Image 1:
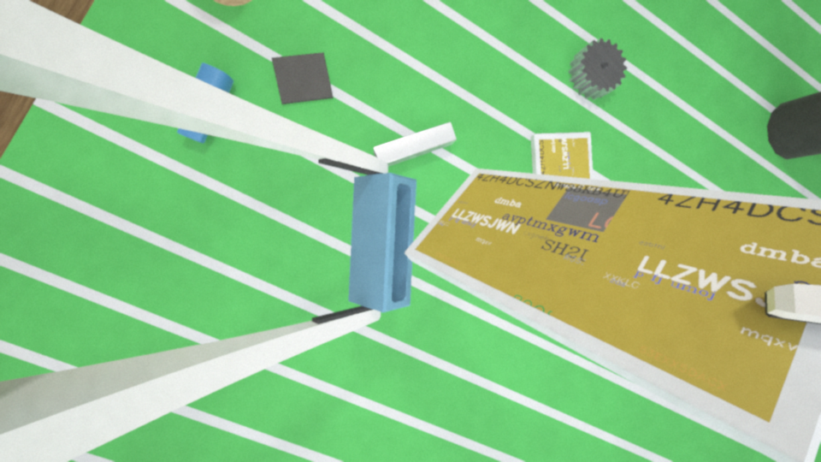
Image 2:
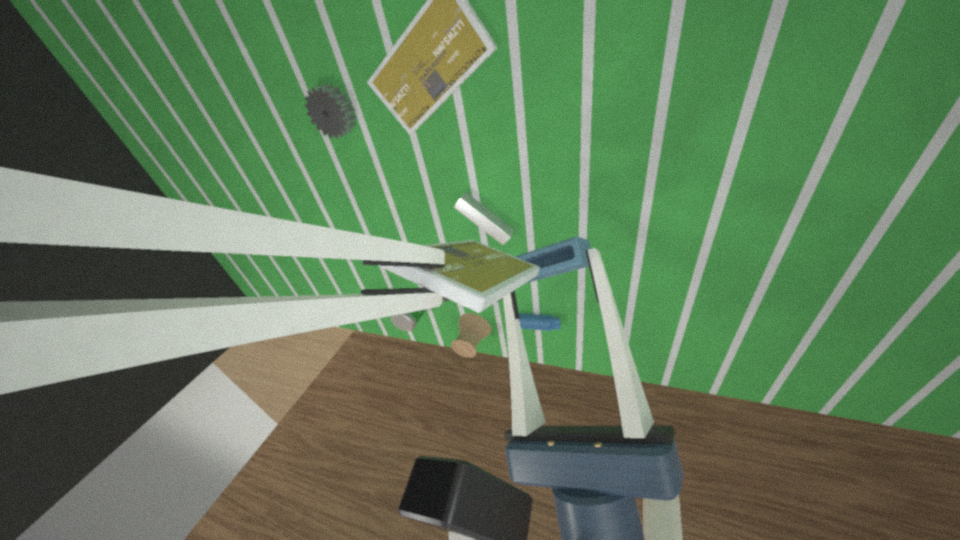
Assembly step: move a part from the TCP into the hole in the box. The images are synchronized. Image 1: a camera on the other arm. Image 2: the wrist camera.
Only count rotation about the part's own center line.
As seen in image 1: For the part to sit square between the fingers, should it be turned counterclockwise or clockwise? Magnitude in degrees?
18 degrees counterclockwise
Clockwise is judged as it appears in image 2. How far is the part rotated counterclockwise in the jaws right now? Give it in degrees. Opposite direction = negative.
-18
